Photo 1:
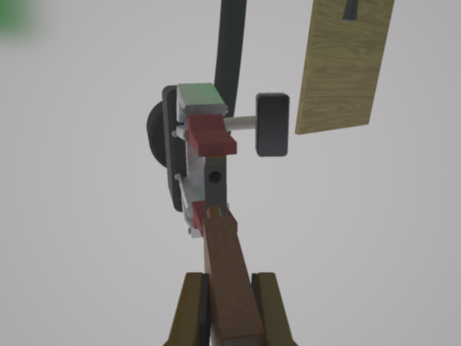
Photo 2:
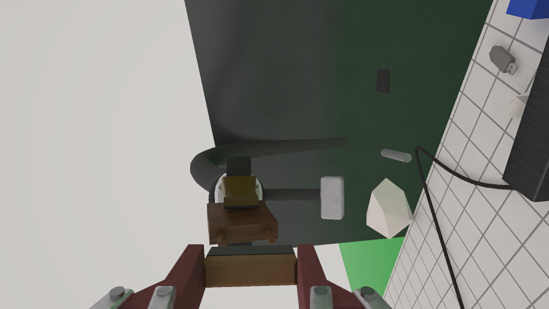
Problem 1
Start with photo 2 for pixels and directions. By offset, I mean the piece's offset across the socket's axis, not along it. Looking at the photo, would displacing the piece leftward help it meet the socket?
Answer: No
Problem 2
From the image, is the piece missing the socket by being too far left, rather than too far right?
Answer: Yes
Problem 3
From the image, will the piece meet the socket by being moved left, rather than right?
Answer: No
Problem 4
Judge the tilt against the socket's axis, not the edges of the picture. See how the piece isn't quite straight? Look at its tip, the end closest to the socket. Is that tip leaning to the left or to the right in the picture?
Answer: Right
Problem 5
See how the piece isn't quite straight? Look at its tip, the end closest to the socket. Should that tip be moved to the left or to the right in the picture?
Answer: Left
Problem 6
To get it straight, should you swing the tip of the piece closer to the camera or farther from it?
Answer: closer
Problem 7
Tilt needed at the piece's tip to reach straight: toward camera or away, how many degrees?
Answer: Toward, 8°
